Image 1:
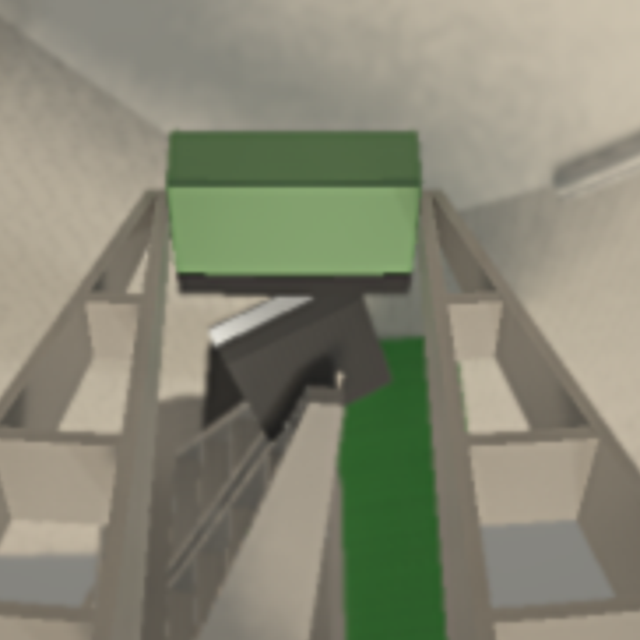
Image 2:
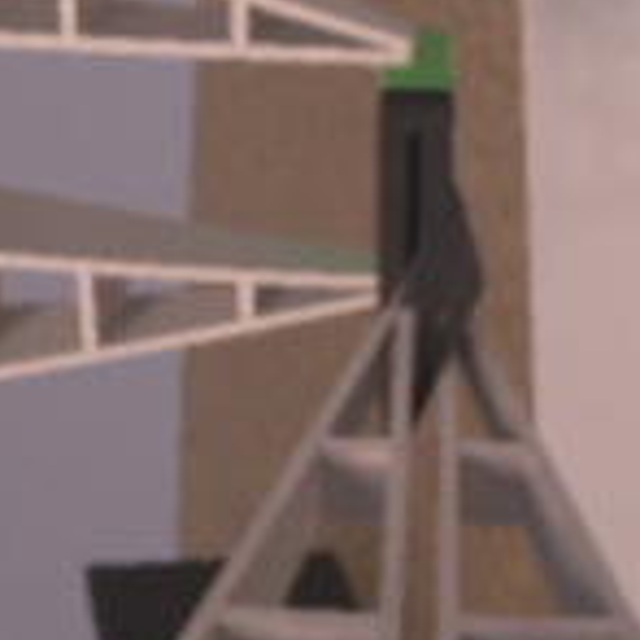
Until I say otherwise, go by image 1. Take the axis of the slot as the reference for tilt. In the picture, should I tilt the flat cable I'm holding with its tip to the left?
No

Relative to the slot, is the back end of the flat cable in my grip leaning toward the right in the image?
Yes

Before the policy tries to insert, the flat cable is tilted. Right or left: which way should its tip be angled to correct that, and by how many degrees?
Right, 11.8 degrees

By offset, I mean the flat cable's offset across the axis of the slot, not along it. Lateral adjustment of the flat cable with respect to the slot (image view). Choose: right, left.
Right

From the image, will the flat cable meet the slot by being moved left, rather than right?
No

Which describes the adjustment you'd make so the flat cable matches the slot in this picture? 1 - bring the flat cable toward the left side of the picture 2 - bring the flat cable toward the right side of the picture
2

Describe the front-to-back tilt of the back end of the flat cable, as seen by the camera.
Leaning away from the camera

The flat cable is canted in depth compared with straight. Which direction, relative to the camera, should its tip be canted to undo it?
Away from the camera

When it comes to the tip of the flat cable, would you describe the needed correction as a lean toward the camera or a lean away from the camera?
Away
